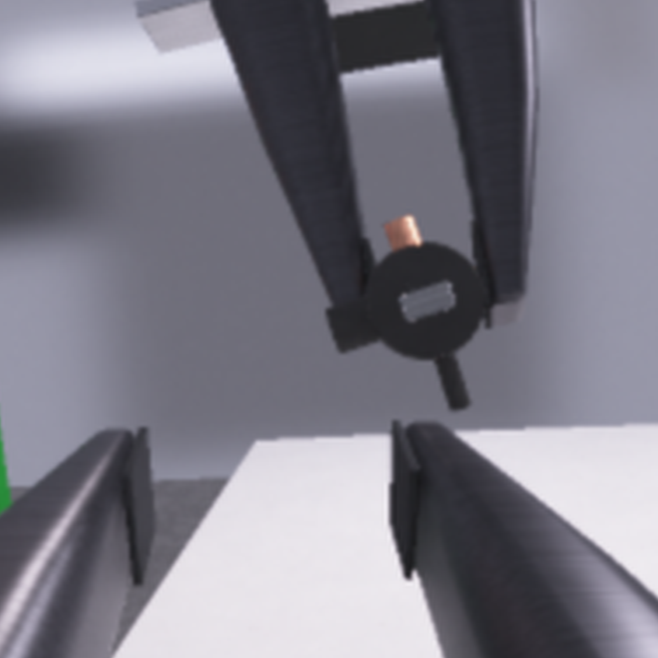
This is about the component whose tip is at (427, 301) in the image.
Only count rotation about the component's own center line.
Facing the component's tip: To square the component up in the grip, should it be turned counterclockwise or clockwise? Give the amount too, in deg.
clockwise, 10°

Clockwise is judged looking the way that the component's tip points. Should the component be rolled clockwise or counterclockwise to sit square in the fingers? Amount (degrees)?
counterclockwise, 10°

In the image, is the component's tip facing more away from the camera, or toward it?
toward

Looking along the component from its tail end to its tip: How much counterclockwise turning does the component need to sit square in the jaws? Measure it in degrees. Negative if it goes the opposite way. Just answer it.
10

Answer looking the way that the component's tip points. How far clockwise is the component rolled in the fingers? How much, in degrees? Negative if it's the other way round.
10
